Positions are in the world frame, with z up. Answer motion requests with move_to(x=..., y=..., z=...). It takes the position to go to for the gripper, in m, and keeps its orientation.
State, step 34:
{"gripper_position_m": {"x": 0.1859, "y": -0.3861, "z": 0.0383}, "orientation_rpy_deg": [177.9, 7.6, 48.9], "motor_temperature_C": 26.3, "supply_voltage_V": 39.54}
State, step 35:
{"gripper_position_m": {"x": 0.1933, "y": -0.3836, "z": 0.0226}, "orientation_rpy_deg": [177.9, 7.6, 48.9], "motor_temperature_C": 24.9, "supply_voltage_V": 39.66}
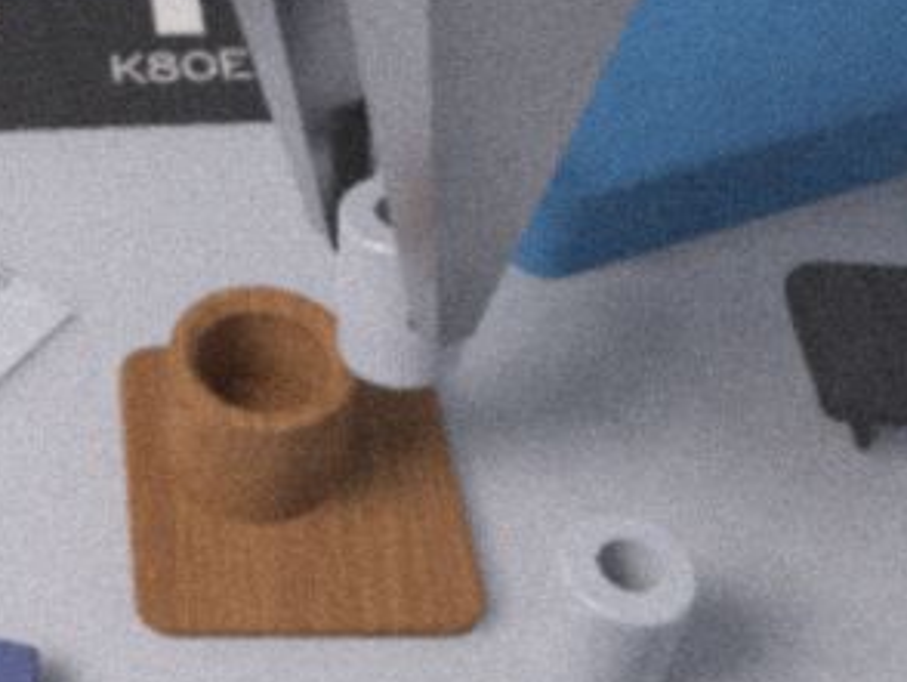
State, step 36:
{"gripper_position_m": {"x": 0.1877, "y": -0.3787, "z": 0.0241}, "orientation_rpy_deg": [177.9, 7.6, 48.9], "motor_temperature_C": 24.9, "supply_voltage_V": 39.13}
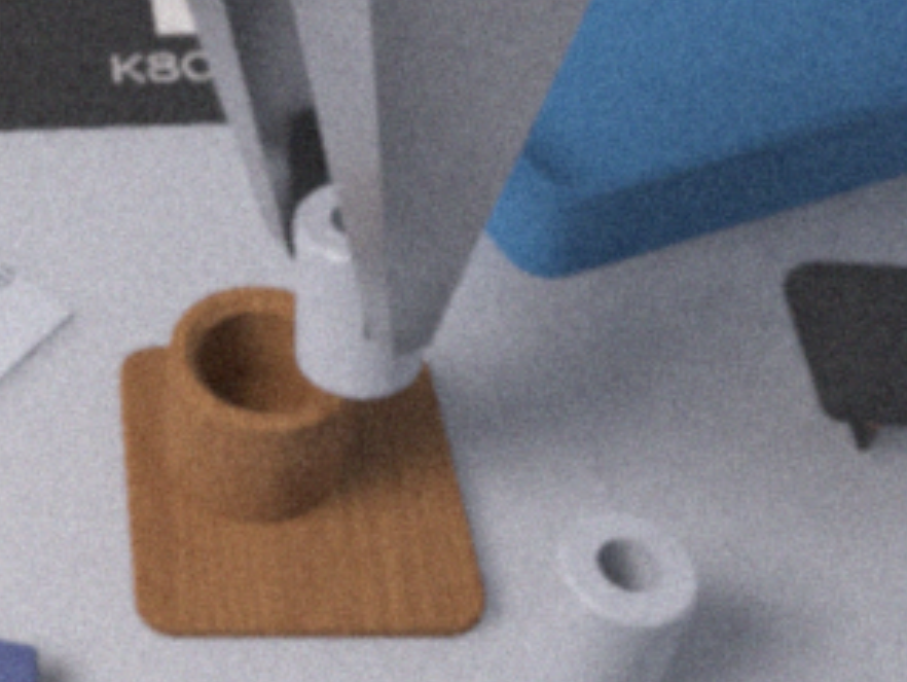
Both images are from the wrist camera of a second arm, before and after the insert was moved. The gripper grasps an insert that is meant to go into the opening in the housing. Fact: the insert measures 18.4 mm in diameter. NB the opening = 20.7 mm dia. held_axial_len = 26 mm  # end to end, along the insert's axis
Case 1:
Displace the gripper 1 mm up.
move_to(x=0.1877, y=-0.3787, z=0.0251)

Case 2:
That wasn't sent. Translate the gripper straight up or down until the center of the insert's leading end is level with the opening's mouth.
move_to(x=0.1877, y=-0.3787, z=0.0194)

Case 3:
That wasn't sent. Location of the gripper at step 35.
{"x": 0.1933, "y": -0.3836, "z": 0.0226}
